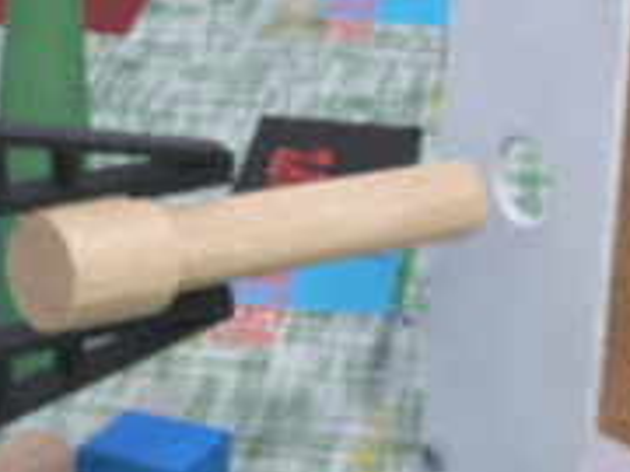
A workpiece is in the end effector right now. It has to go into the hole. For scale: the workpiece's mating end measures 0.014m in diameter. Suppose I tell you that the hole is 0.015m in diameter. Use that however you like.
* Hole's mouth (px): (522, 180)
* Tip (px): (460, 199)
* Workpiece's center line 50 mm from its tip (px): (240, 237)
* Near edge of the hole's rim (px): (548, 174)
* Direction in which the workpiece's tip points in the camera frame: [0.68, -0.13, 0.72]
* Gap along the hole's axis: 14.9 mm
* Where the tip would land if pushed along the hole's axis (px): (522, 185)

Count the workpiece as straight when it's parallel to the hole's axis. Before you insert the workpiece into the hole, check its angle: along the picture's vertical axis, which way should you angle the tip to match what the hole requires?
Up

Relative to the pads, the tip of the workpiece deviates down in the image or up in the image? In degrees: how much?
Down, 6°

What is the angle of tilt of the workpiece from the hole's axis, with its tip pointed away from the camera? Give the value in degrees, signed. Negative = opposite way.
4

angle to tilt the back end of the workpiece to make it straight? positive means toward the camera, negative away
-4°
